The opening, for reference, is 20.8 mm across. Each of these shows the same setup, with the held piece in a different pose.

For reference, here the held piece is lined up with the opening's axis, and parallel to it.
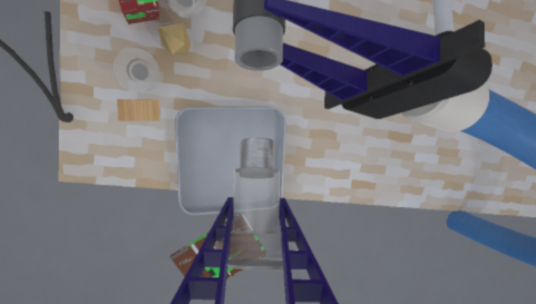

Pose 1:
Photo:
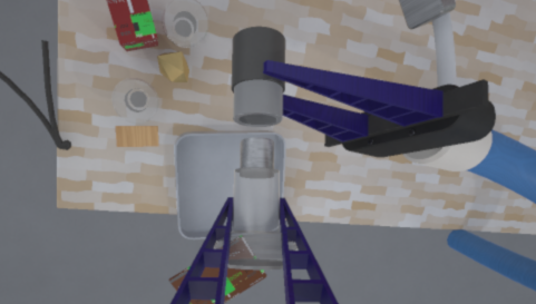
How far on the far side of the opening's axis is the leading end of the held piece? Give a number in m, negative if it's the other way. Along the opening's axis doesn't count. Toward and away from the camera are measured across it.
0.0000

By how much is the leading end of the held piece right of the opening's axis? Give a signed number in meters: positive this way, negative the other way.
0.0000

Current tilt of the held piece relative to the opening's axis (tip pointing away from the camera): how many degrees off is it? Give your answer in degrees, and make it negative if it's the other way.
0
